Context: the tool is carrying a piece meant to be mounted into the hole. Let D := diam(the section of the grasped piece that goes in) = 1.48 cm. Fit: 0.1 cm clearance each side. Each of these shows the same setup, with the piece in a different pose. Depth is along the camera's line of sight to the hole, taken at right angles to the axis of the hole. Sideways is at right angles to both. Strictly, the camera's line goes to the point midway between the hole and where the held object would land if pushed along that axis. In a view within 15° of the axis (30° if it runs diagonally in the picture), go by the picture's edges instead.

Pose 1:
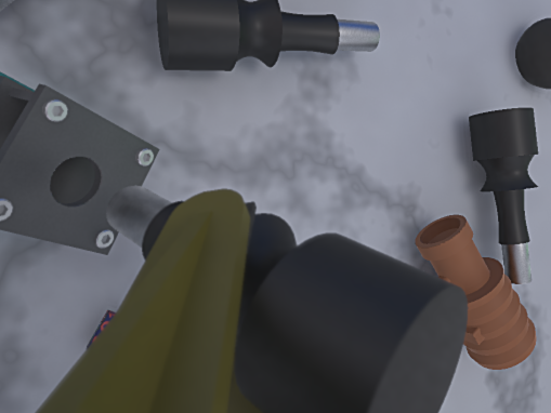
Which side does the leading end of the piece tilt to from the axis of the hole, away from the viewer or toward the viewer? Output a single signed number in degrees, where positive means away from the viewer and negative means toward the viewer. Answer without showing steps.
8
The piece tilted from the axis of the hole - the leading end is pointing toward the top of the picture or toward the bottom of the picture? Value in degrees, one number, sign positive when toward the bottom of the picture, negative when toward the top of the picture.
-6
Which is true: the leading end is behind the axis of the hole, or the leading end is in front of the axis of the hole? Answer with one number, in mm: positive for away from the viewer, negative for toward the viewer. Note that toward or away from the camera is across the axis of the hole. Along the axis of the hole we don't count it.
1.5
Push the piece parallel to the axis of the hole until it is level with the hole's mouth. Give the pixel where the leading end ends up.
(78, 188)
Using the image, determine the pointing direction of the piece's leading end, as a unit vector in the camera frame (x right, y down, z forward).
[-0.77, -0.25, 0.58]

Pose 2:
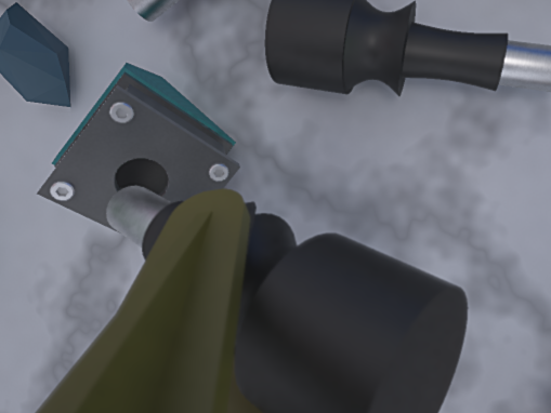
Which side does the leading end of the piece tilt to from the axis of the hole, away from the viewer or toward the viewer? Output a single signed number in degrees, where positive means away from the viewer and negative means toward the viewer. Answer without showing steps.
11
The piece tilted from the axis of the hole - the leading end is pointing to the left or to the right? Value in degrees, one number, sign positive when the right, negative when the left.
-30
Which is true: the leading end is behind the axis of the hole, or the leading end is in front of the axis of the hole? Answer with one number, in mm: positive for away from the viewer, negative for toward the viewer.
1.4
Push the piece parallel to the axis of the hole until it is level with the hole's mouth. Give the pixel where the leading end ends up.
(134, 184)
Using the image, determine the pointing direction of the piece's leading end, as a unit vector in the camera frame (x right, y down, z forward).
[-0.77, -0.25, 0.58]

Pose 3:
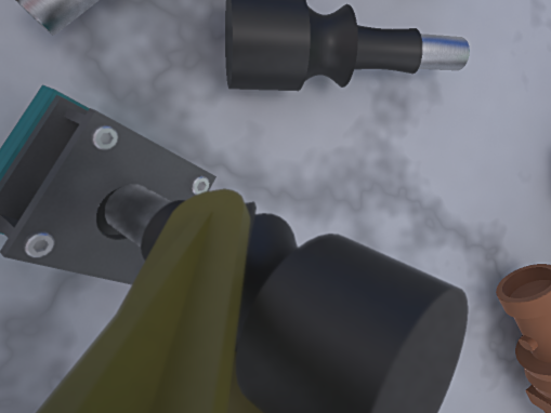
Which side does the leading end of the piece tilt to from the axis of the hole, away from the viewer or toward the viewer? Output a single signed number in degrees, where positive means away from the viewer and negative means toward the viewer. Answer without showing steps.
-1
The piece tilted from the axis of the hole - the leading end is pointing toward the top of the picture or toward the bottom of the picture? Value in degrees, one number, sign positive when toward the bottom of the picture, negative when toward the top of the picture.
0
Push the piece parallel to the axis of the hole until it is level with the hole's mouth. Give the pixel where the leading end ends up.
(128, 206)
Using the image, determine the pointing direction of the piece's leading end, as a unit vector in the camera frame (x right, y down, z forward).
[-0.78, -0.26, 0.57]

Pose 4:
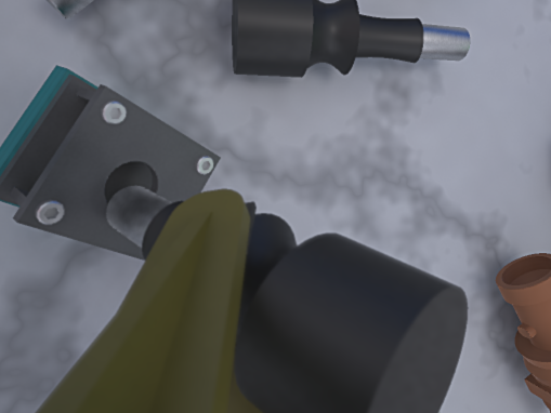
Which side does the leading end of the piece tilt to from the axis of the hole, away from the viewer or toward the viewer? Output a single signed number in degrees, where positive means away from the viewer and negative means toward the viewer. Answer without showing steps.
-1
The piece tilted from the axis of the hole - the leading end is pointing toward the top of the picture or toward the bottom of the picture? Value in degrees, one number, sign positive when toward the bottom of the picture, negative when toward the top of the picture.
1
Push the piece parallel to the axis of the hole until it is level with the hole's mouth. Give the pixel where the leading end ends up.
(121, 202)
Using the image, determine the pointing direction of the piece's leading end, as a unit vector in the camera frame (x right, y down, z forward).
[-0.77, -0.25, 0.58]
